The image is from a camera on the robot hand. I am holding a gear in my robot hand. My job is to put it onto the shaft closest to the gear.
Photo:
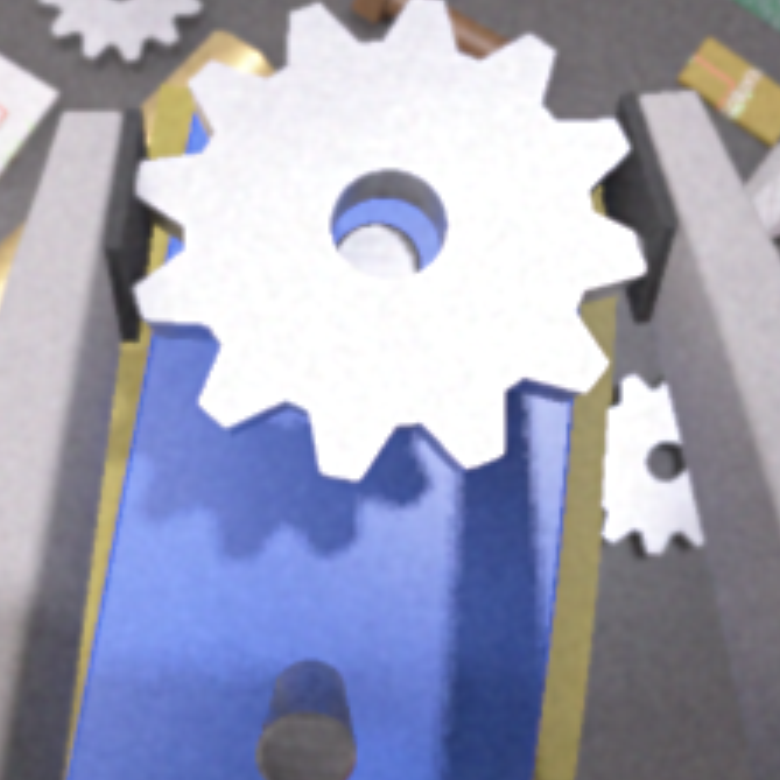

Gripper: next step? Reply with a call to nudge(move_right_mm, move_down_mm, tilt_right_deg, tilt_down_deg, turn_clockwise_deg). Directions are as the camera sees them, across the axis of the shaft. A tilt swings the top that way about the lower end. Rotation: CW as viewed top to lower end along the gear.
nudge(-0.6, 0.4, 0, 0, 0)
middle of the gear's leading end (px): [383, 250]
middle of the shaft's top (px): [376, 263]
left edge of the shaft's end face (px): [336, 264]
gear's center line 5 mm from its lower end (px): [386, 237]

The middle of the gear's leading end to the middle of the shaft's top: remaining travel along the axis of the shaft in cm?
Unclear when looking along the axis: roughly 0.00 to 0.80 cm. A side view would settle it.
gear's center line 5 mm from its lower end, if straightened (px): [386, 237]
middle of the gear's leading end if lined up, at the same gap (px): [377, 255]
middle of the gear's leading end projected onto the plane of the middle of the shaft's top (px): [382, 258]
